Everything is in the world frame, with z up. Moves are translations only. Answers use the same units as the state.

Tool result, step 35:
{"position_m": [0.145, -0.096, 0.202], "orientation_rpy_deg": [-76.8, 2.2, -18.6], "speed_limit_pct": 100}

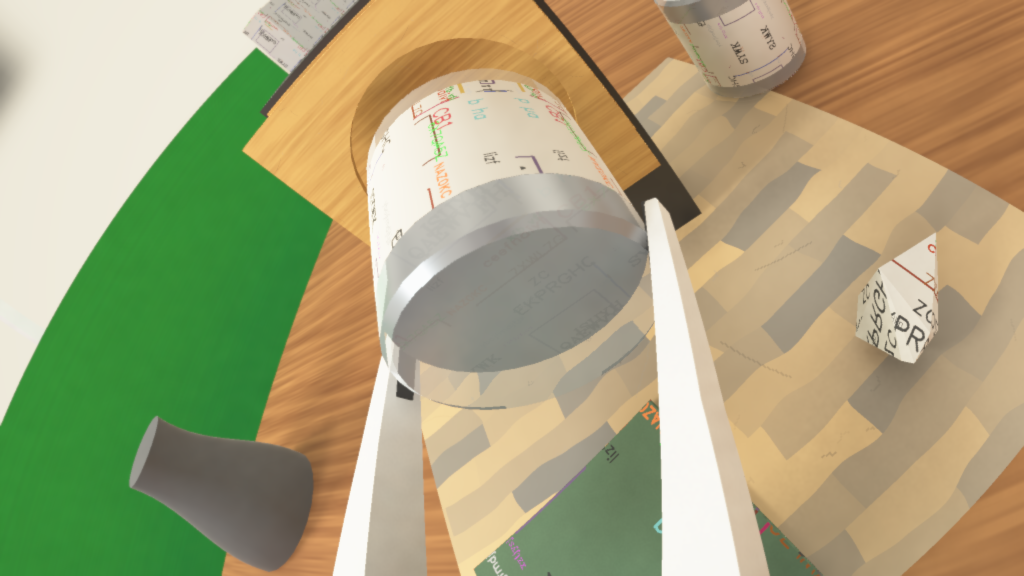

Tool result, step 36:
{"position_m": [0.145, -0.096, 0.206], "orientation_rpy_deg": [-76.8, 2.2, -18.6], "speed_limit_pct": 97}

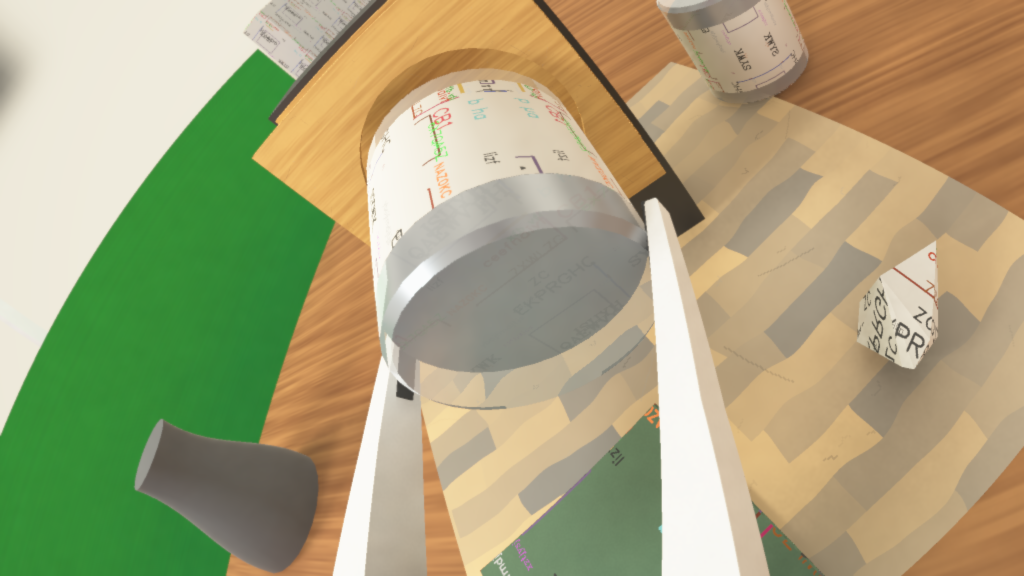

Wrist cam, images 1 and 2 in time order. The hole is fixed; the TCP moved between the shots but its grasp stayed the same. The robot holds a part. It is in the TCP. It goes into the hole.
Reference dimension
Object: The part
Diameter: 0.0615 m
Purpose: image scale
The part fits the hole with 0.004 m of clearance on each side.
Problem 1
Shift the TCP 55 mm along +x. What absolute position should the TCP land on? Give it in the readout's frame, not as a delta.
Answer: [0.200, -0.096, 0.206]
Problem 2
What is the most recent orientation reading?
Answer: [-76.8, 2.2, -18.6]
